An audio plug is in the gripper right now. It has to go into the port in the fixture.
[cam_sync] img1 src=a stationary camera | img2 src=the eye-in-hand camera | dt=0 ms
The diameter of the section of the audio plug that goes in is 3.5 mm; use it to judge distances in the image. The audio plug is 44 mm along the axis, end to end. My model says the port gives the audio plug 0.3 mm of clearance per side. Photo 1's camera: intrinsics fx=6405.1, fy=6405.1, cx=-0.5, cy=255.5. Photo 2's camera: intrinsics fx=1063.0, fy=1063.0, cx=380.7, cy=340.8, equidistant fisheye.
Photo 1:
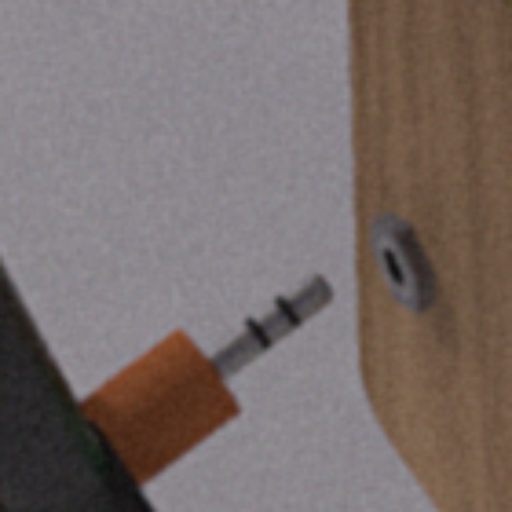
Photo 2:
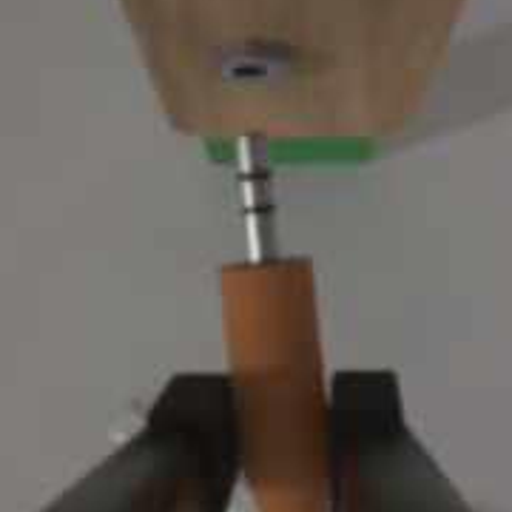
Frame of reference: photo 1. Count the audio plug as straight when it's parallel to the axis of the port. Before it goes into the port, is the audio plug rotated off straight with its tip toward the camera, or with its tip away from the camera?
It's rotated with its tip toward the camera.

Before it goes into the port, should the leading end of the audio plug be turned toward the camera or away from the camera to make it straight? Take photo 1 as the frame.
away

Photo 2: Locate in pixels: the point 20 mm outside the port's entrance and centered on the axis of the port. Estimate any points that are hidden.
(249, 252)

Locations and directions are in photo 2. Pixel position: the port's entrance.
(249, 70)

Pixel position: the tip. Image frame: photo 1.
(326, 283)

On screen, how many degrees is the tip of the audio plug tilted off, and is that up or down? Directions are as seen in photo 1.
13°, up

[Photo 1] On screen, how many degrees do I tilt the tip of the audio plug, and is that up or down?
13°, down

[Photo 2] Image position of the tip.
(250, 131)

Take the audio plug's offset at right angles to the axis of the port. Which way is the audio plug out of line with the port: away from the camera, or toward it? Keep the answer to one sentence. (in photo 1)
It is out of line toward the camera.

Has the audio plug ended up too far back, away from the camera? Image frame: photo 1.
No

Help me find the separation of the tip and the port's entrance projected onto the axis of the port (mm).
7.5 mm

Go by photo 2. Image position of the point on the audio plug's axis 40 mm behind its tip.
(292, 496)

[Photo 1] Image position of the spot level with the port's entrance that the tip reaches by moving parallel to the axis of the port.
(394, 252)

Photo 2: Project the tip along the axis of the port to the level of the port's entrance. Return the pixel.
(250, 63)

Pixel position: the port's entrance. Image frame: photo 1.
(394, 267)

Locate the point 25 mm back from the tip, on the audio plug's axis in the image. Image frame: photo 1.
(117, 439)

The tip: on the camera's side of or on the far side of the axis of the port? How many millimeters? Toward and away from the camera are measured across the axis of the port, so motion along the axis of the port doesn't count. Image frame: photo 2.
Camera's side, 2.4 mm

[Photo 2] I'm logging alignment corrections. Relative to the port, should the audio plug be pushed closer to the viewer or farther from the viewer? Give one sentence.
It should be pushed farther from the viewer.
